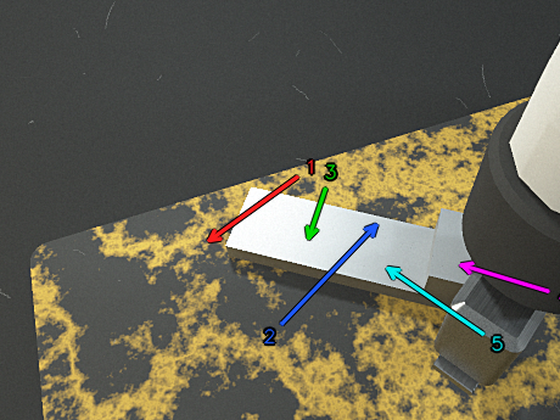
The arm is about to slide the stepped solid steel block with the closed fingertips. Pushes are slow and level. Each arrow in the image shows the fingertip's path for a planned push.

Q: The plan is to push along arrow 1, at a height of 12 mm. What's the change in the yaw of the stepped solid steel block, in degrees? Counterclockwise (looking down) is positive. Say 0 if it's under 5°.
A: 22
